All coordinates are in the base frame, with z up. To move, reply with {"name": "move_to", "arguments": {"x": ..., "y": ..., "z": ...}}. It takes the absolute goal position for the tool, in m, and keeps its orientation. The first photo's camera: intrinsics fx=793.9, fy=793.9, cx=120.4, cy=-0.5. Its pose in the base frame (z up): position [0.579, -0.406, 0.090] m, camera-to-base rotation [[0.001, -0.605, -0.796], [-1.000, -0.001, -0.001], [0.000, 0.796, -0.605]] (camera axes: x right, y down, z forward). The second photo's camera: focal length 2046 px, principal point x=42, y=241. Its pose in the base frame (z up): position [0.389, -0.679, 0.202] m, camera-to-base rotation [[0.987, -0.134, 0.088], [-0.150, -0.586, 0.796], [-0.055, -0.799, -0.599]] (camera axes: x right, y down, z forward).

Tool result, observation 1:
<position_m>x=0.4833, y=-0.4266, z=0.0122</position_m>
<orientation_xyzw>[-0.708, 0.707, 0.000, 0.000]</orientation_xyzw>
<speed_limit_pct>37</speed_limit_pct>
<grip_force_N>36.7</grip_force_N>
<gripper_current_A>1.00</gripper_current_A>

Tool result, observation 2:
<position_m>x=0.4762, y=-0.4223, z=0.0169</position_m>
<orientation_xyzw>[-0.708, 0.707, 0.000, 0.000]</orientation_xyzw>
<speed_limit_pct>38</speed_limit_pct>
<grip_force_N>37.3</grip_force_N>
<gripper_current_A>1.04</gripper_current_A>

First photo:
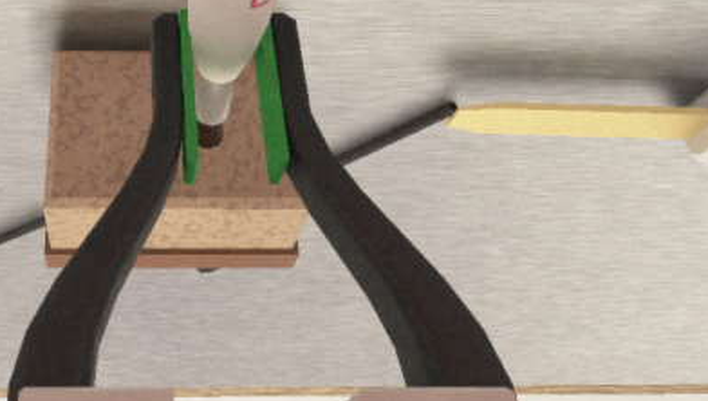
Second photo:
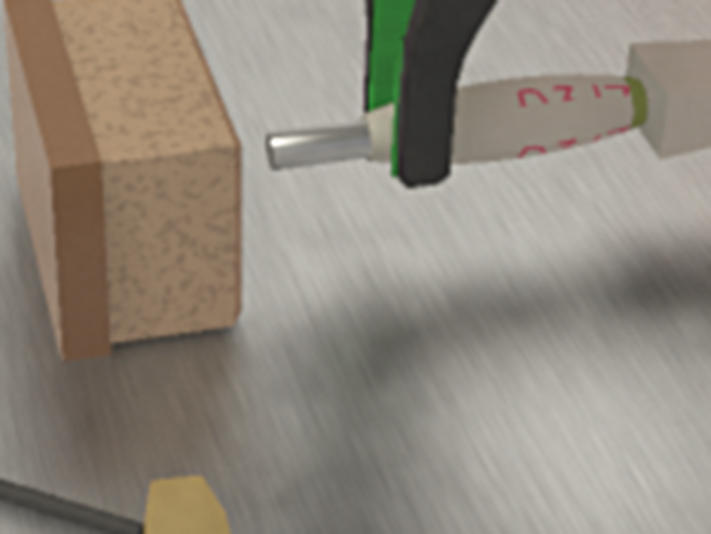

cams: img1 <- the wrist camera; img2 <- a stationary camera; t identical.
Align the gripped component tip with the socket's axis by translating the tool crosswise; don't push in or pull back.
{"name": "move_to", "arguments": {"x": 0.4762, "y": -0.4223, "z": 0.0169}}
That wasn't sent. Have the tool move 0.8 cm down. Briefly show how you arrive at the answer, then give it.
Now at x=0.4762, y=-0.4223, z=0.0169
Move by x=0.0000, y=0.0000, z=-0.0080
x: 0.4762 + 0.0000 = 0.4762
y: -0.4223 + 0.0000 = -0.4223
z: 0.0169 - 0.0080 = 0.0089
Final answer: {"name": "move_to", "arguments": {"x": 0.4762, "y": -0.4223, "z": 0.0089}}
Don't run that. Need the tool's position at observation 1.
x=0.4833, y=-0.4266, z=0.0122
